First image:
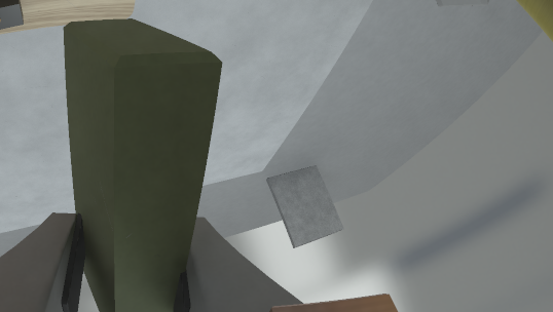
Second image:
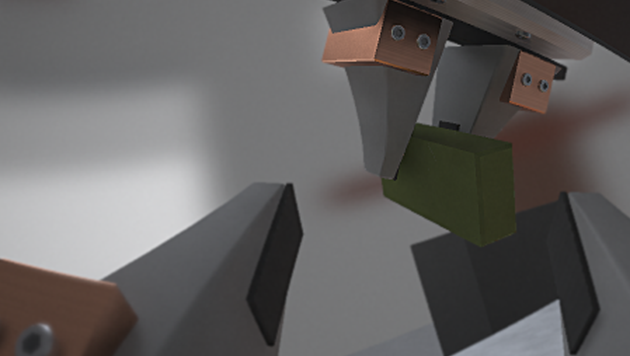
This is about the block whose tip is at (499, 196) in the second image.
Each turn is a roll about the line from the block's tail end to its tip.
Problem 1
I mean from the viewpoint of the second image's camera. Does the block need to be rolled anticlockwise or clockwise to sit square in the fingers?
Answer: clockwise

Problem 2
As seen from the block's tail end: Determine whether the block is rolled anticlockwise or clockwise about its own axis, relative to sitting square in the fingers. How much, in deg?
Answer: 22° clockwise

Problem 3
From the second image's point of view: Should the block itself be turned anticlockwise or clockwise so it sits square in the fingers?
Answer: clockwise

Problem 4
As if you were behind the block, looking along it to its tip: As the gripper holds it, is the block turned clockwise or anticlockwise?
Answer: clockwise
